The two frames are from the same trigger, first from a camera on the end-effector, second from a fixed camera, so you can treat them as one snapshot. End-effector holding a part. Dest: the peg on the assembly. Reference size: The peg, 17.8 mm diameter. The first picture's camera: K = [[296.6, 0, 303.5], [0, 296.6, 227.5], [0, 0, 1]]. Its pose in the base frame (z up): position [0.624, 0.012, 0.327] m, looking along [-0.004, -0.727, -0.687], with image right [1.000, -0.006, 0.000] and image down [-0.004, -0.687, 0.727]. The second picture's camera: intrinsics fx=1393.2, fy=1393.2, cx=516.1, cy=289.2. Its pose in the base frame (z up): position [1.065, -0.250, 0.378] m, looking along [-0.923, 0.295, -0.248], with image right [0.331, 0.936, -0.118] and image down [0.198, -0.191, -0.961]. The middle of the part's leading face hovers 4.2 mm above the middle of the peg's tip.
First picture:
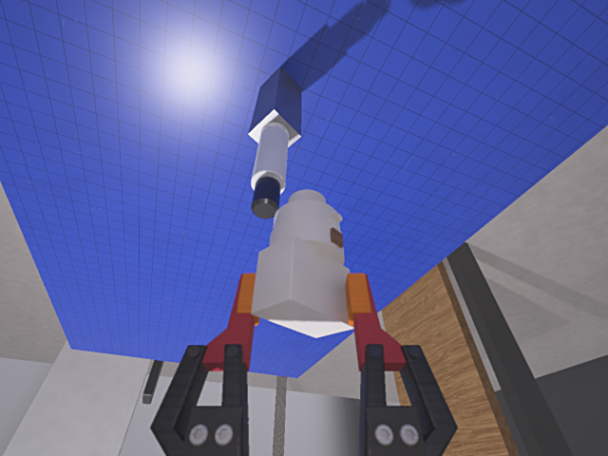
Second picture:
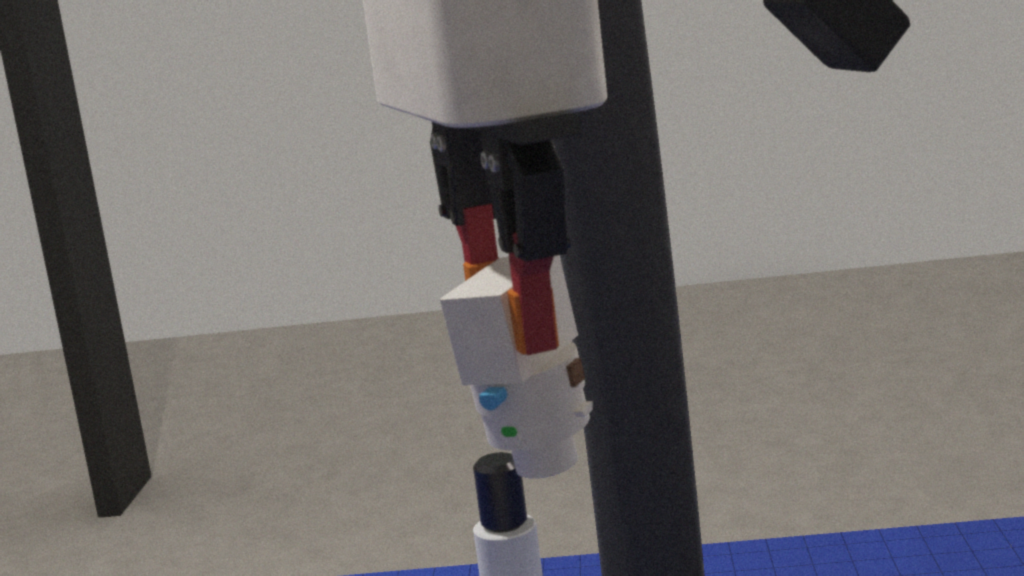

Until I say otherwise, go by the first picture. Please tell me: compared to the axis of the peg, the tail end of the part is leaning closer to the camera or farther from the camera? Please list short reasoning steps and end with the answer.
If it were straight, the part would be seen about 42° from end-on
It's seen about 48° from end-on
Its tail end leans 48 - 42 = 6° farther from the camera, so its leading end points closer to the camera
=> Farther
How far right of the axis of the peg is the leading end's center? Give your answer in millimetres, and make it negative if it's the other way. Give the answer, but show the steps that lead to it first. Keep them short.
Leading end at (307, 202), peg at (264, 211)
Gap along the axis ≈ 4.2 mm
Pushed straight on, it lands at (307, 197)
Its miss has a component of 41.3 px right
Scale that way ≈ 1.62 px/mm
Offset = 41.3 / 1.62 = 25.5 mm
=> 25.5
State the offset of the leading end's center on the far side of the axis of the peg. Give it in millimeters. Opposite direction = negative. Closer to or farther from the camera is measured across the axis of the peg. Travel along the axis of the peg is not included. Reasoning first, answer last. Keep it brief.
The first picture: leading end at (307, 202), peg at (264, 211)
The second picture: leading end at (547, 464), peg at (495, 459)
Let g be the gap along the axis, d the offset away from the first picture's camera, and s the offset to the right in the first picture
s ≈ 25.5 mm
In the first picture it looks -8.6 mm out along the axis: 0.69 g + 0.72 d - 0.07 s = -8.6
In the second picture it looks -4.3 mm out along the axis: 0.93 g - 0.06 d - 0.36 s = -4.3
Solving: g = 4.4 mm, d = -13.6 mm
=> -13.6
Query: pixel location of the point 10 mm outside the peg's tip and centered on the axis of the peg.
(263, 222)
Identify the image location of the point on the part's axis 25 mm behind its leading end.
(306, 236)
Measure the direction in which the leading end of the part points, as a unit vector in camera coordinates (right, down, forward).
[0.02, -0.80, 0.60]
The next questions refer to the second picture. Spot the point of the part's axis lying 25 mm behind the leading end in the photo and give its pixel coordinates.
(531, 400)
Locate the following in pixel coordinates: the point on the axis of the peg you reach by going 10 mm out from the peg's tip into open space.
(492, 434)
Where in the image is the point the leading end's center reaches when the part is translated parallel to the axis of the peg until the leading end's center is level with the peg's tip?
(548, 475)
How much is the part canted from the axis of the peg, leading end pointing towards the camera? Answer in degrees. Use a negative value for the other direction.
-1
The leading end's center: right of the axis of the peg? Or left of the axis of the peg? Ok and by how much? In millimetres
18.3 mm right
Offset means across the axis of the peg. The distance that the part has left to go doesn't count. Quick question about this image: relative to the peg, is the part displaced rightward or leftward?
It's displaced rightward.
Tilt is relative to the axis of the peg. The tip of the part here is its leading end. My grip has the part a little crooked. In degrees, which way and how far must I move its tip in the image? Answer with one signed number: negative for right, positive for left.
7°
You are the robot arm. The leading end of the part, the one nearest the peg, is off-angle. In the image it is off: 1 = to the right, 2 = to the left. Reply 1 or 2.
1
